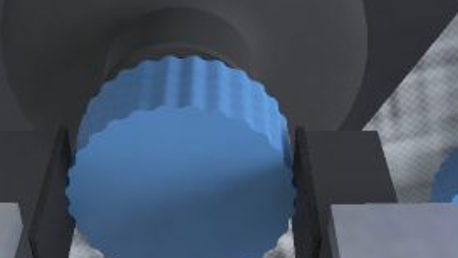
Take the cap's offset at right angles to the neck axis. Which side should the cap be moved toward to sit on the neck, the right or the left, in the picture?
left

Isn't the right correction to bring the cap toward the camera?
No

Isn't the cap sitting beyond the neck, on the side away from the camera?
No

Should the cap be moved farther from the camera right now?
Yes
